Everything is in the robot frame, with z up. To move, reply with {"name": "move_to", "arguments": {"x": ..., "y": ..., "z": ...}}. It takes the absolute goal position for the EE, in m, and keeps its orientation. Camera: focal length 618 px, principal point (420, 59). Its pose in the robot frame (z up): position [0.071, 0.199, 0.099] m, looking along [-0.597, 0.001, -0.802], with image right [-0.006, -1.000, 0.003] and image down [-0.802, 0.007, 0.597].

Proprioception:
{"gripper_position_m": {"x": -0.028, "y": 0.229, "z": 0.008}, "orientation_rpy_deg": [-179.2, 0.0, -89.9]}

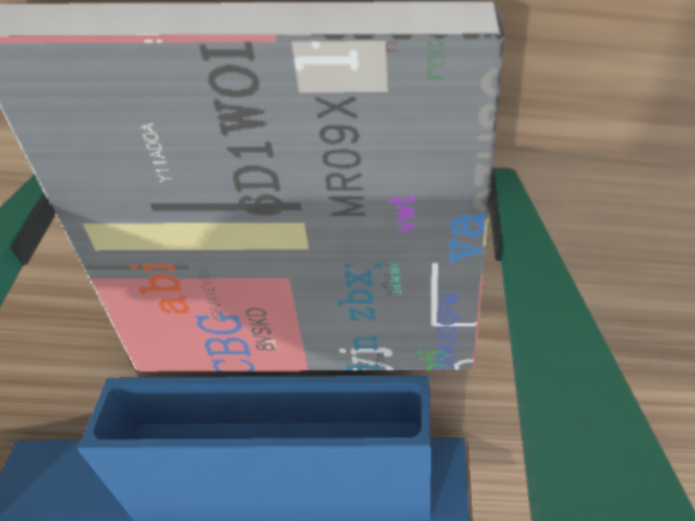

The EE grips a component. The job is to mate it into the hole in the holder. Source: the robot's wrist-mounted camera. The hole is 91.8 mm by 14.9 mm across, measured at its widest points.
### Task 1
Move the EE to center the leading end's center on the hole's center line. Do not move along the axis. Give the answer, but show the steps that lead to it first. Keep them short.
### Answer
Now at {"x": -0.028, "y": 0.229, "z": 0.008}
Move by {"x": 0.000, "y": 0.015, "z": 0.005}
x: -0.028 + 0.000 = -0.028
y: 0.229 + 0.015 = 0.244
z: 0.008 + 0.005 = 0.013
Answer: {"name": "move_to", "arguments": {"x": -0.028, "y": 0.244, "z": 0.013}}
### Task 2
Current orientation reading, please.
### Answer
[-179.2, 0.0, -89.9]
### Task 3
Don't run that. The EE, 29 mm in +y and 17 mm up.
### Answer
{"name": "move_to", "arguments": {"x": -0.028, "y": 0.258, "z": 0.025}}
